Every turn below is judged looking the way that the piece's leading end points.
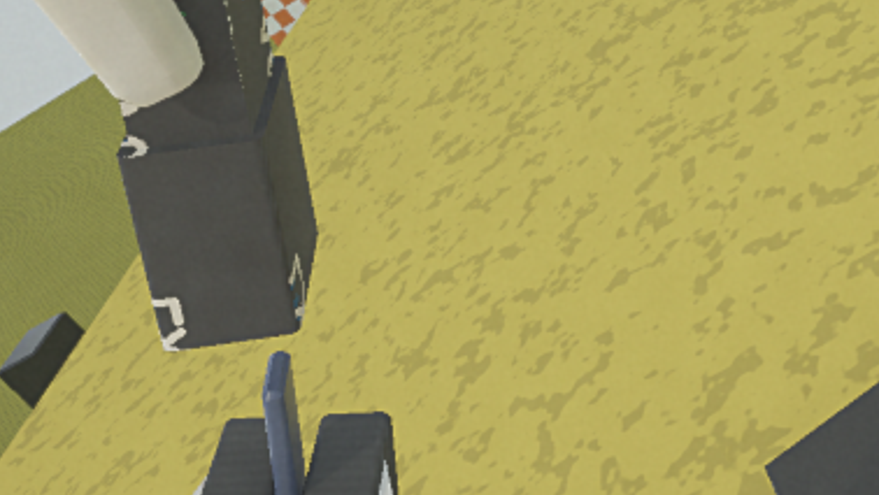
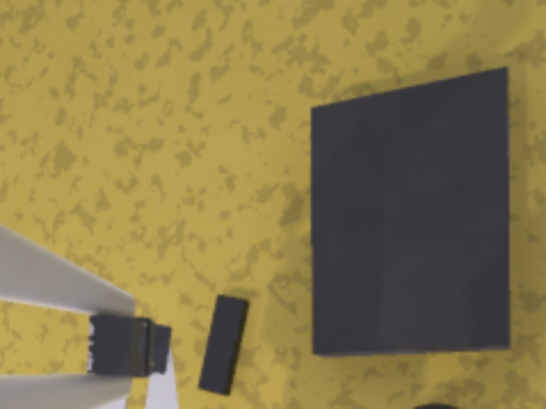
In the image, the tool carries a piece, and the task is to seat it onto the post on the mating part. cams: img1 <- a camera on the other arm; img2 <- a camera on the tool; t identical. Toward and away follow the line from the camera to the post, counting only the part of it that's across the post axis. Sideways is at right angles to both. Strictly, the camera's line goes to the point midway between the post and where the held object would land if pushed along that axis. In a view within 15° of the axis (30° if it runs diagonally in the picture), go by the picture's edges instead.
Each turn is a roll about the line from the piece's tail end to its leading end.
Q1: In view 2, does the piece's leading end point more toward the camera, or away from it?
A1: Away
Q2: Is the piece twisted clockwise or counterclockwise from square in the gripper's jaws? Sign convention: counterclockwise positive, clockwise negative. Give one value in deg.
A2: 0
